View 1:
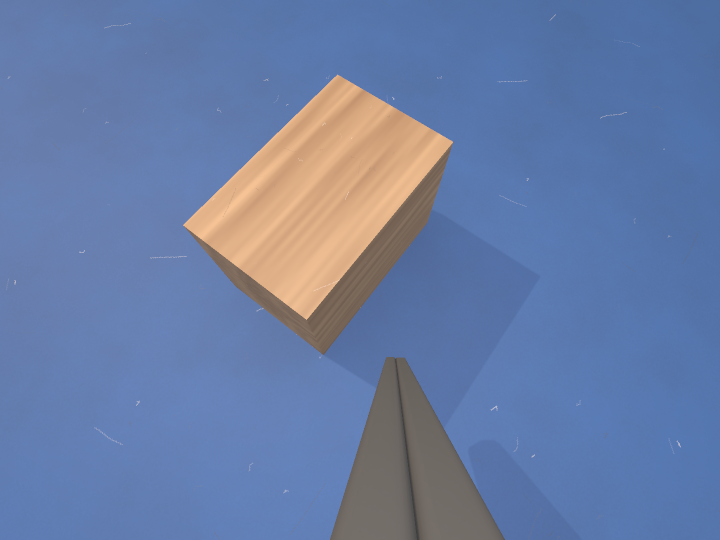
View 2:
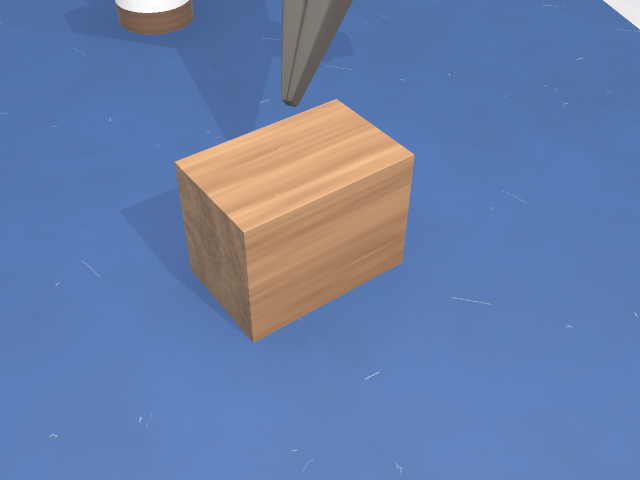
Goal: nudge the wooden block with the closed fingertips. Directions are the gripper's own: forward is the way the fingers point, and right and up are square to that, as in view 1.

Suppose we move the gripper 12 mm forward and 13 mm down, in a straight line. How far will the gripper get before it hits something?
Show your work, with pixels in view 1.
Path of the gripper's tip: (394, 369) to (390, 376)
Height above the table: 44 mm to 26 mm
Nothing is in the way.
Answer: All the way

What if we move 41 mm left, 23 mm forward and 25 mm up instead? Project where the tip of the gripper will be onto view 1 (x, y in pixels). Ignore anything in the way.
(270, 259)

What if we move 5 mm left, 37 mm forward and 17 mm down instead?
(375, 342)

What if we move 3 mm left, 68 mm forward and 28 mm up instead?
(382, 212)

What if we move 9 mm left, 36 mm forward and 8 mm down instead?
(364, 324)
